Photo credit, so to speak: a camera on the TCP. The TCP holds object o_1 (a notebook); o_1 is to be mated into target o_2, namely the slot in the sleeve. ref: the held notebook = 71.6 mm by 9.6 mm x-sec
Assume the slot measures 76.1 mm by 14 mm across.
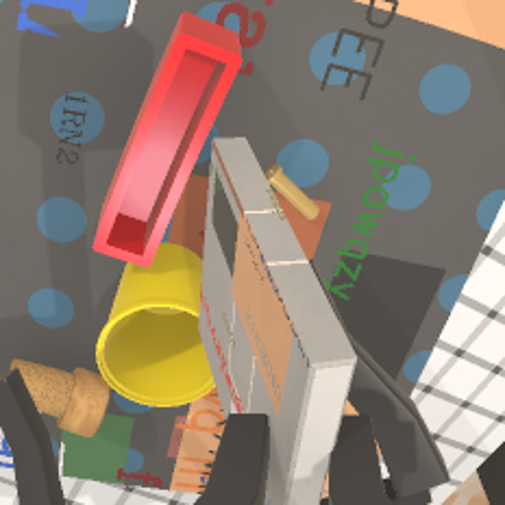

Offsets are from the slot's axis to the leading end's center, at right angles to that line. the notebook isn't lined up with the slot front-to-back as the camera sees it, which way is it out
back, away from the camera

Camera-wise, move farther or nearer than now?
Nearer

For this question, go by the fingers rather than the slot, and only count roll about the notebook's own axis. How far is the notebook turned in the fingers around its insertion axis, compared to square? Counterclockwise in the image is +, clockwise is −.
-10°

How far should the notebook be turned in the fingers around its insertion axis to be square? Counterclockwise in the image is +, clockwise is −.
10°

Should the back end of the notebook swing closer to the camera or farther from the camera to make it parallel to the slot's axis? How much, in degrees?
5 deg closer

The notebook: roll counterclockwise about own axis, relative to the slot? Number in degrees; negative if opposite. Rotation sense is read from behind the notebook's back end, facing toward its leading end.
19

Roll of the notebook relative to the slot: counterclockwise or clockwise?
counterclockwise

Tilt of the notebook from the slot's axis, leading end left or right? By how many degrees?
11 deg left

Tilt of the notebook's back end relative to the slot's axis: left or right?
right

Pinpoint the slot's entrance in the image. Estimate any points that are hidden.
(161, 158)

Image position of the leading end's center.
(218, 239)

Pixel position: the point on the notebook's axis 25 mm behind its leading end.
(236, 289)

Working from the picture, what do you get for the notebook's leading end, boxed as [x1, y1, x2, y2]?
[200, 137, 242, 326]

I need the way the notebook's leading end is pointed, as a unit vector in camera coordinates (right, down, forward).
[-0.33, -0.63, 0.70]

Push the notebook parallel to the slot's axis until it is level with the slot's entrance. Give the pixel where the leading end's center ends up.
(217, 202)

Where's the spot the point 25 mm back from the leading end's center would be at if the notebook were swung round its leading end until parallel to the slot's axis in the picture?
(221, 284)
